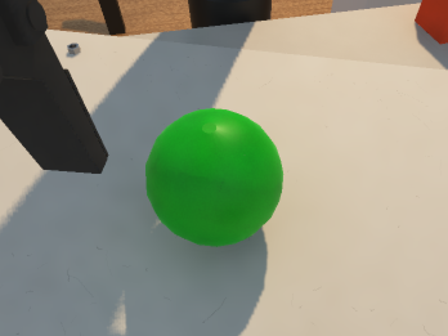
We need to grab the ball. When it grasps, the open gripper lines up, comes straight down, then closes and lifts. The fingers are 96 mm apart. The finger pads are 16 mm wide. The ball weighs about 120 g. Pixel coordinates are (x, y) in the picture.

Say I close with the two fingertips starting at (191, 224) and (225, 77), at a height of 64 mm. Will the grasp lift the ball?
No
